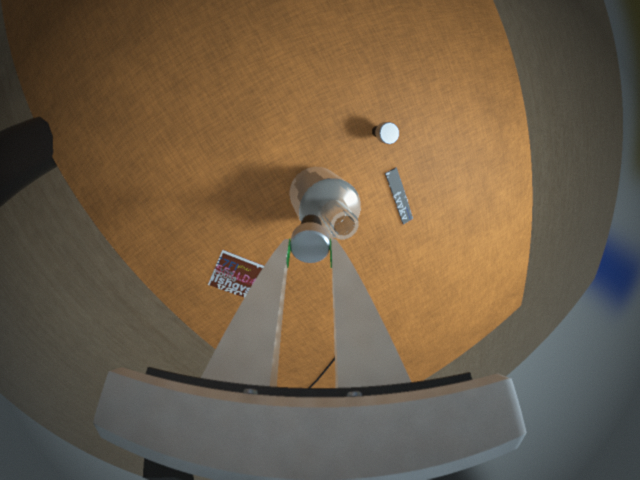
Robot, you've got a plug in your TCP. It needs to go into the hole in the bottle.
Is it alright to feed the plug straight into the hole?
Not yet. Swing the plug's tail end 14.2° to the right and 7.2° toward the top of the picture, pivoting on its tip. Shift the plug 29 mm to the right and 11 mm toward the bottom of the picture. Then push it straight in.
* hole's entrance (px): (344, 225)
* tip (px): (311, 223)
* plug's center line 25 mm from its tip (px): (310, 244)
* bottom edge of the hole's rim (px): (344, 235)
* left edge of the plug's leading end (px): (301, 222)
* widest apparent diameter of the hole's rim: 22 px
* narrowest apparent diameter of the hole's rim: 19 px
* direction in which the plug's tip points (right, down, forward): [0.00, -0.56, 0.83]
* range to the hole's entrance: 19.8 cm
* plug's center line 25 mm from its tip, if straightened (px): (320, 239)
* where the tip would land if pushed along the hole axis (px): (306, 215)
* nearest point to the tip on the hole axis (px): (351, 233)
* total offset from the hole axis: 31 mm
